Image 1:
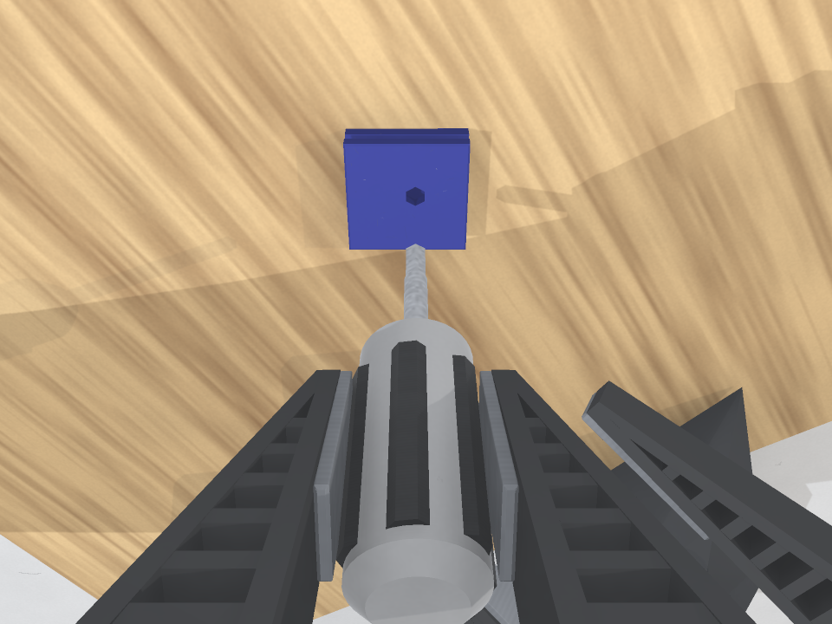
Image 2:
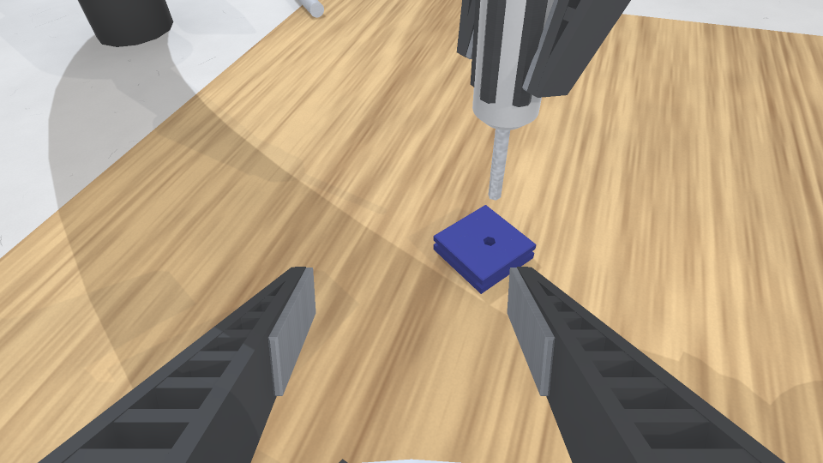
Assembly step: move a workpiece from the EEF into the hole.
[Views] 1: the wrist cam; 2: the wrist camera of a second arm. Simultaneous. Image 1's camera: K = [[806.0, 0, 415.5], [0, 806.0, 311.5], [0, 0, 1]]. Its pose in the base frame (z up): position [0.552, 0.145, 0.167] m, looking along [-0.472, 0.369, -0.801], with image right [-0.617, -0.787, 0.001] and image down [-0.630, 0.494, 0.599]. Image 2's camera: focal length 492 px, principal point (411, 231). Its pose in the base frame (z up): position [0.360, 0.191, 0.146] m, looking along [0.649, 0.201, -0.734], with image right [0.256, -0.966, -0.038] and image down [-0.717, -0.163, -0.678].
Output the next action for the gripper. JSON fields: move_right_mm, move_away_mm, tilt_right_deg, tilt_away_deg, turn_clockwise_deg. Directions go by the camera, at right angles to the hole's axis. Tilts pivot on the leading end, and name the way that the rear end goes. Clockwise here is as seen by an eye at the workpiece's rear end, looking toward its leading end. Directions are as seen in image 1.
{"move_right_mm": 0.0, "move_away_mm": -0.2, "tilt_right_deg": 0, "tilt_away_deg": 0, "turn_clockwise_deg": 0}
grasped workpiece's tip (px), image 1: (415, 252)
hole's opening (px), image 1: (415, 196)
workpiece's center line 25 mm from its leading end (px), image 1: (416, 328)
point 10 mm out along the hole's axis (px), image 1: (415, 219)
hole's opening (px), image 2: (489, 241)
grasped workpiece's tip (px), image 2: (494, 196)
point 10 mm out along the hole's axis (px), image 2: (491, 222)
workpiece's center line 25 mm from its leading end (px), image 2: (502, 135)
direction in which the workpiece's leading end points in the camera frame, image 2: [0.03, 0.68, 0.73]
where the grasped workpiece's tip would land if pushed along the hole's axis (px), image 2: (489, 241)
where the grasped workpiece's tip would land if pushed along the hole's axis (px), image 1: (415, 197)
